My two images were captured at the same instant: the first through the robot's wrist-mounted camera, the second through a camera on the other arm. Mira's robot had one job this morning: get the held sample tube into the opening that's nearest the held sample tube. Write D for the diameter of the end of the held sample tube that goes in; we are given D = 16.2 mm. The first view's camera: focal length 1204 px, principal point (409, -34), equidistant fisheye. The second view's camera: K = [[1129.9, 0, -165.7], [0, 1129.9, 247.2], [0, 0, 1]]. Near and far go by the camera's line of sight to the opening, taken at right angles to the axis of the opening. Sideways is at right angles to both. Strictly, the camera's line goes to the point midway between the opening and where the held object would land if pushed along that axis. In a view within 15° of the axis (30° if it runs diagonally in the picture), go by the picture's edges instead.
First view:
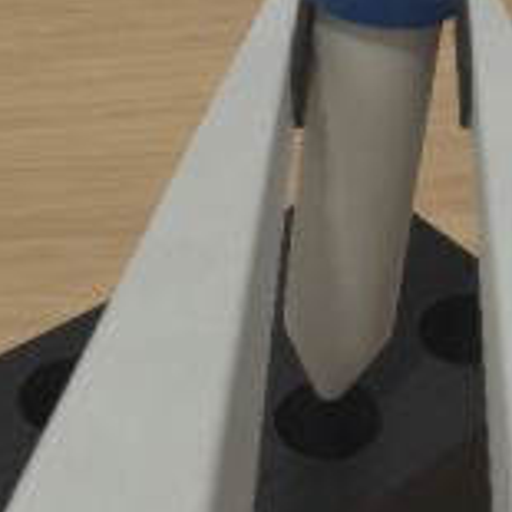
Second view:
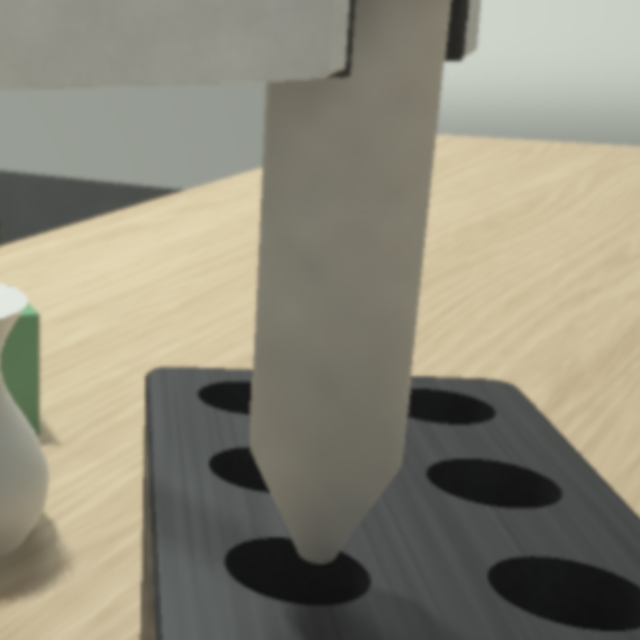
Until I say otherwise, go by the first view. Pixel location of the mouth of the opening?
(328, 418)
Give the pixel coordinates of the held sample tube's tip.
(329, 391)
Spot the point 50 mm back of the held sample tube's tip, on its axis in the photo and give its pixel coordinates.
(365, 119)
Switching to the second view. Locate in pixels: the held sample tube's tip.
(316, 552)
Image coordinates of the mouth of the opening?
(296, 569)
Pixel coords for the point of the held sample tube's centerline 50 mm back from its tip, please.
(345, 156)
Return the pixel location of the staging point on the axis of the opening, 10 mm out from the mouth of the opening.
(300, 494)
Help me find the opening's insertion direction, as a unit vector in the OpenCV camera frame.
[0.04, 0.97, 0.23]
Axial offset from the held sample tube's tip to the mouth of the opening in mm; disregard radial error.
3 mm
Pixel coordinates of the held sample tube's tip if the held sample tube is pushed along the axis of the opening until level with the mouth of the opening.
(314, 578)
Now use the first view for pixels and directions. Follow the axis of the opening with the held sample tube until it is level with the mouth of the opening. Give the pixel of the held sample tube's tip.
(330, 405)
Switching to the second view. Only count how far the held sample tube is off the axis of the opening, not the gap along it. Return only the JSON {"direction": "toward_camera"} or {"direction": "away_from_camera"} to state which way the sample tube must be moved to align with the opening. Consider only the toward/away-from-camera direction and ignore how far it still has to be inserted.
{"direction": "away_from_camera"}
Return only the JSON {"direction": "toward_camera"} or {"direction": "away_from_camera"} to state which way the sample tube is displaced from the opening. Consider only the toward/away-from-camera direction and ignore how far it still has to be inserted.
{"direction": "toward_camera"}
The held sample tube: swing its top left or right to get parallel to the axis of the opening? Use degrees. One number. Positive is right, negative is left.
-1
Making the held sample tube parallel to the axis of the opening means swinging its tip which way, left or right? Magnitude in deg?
Right, 1 degree
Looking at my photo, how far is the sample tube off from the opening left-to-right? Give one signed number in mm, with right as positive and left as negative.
+2 mm
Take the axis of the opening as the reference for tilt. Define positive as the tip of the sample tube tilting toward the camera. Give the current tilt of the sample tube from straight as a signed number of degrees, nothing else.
-9
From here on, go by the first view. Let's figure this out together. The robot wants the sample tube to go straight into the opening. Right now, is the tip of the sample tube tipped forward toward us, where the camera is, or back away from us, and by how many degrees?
Forward toward us, 5 degrees.
